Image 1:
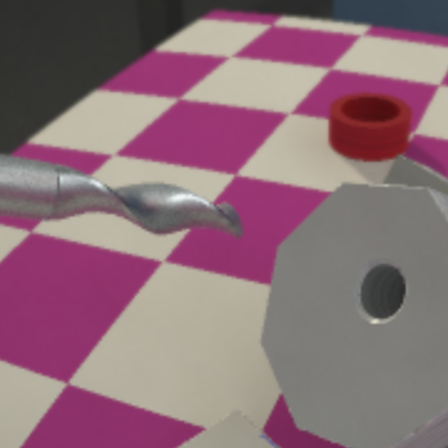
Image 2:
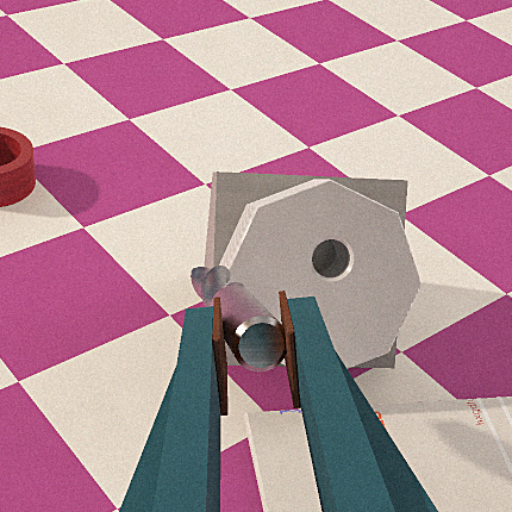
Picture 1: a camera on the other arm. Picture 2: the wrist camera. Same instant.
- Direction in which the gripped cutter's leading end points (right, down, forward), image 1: [0.61, 0.04, 0.79]
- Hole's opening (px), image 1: (379, 291)
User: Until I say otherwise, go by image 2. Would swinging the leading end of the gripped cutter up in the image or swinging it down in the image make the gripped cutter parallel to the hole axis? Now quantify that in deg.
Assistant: Down, 3°
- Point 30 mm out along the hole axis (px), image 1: (258, 268)
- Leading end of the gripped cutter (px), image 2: (209, 276)
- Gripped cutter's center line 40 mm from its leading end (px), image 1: (53, 192)
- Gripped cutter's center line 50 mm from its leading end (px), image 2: (239, 316)
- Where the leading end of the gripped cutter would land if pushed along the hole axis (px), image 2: (206, 272)
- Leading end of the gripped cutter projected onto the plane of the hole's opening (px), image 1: (267, 229)
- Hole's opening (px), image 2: (331, 259)
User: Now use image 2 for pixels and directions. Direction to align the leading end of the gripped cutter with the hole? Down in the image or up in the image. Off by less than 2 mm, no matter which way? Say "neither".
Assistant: Up
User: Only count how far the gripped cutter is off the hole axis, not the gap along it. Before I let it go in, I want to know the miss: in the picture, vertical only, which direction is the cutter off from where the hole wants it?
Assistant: Down
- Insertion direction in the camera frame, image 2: [-0.13, -0.17, 0.98]
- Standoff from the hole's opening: 10.1 mm
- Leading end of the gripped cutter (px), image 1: (231, 220)
